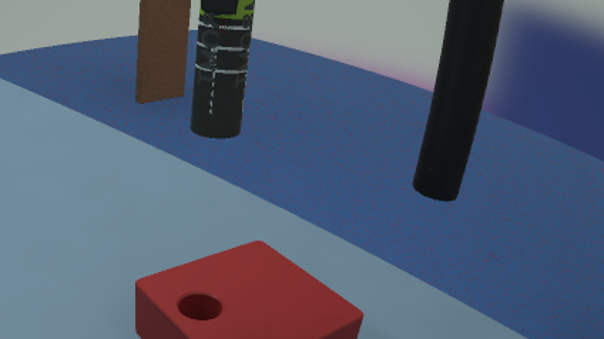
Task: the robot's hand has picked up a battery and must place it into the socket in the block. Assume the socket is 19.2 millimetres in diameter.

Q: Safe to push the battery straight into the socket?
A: Yes. It's lined up and straight, so guide it straight in.
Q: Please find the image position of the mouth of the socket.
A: (200, 305)
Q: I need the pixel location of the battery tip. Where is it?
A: (215, 130)
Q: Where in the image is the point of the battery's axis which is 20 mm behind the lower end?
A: (220, 78)
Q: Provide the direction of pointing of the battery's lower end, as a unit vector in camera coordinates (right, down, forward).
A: [-0.10, 0.82, 0.56]
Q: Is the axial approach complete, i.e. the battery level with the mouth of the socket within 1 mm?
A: no
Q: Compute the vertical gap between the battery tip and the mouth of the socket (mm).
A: 79
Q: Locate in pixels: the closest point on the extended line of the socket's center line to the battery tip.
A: (215, 130)
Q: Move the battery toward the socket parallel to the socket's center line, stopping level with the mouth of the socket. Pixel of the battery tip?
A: (200, 305)
